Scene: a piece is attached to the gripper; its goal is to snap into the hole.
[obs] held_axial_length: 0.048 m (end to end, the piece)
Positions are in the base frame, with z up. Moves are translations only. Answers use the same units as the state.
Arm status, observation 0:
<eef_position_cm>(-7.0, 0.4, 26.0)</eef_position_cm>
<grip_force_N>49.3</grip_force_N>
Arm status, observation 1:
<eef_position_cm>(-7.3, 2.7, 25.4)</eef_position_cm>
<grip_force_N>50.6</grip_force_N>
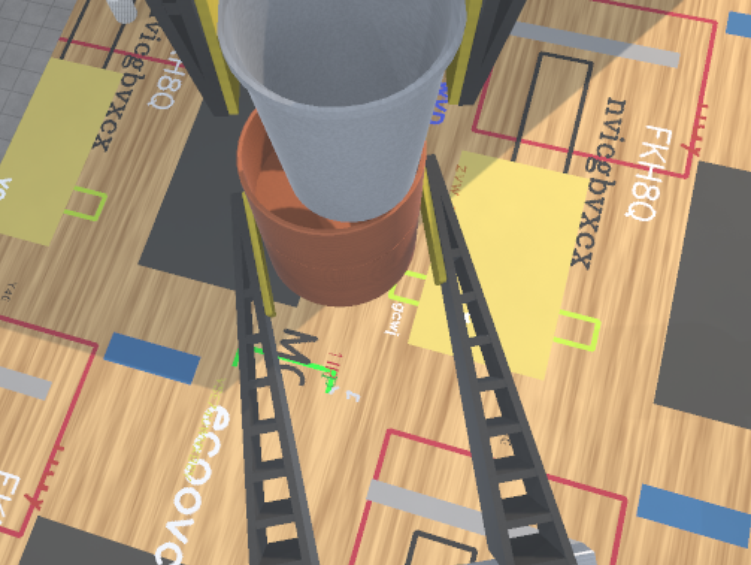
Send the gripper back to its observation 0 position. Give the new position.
(-7.0, 0.4, 26.0)
